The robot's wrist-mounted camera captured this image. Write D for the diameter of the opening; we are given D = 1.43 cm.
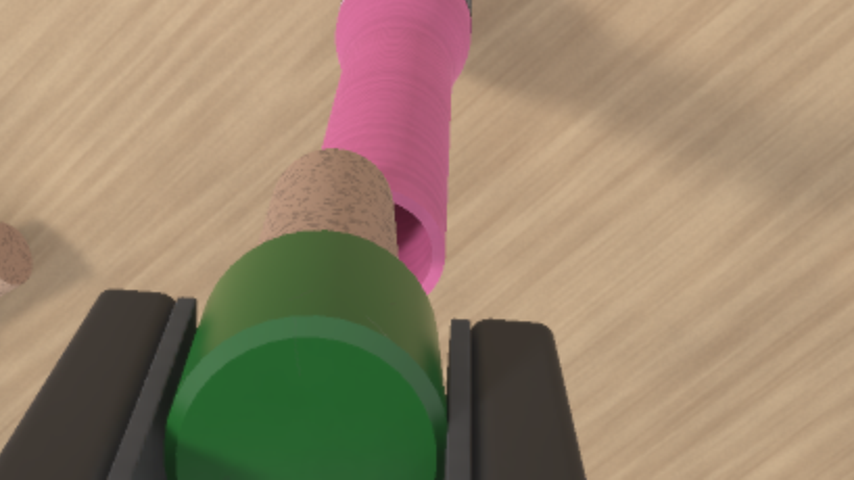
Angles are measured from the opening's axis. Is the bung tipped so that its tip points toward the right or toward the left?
Its tip points toward the left.

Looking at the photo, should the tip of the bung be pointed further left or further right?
It should be pointed further right.

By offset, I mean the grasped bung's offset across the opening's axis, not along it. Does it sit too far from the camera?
No.

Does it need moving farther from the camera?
Yes.

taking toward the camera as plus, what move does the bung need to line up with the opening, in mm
-9.1 mm

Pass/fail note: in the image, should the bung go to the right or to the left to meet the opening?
To the right

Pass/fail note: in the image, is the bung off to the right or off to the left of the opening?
Off to the left

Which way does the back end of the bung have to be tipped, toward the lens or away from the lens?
Away from the lens

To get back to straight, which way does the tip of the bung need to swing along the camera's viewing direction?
Toward the camera

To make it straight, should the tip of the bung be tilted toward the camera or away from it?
The tip should be tilted 11.5° toward the camera.
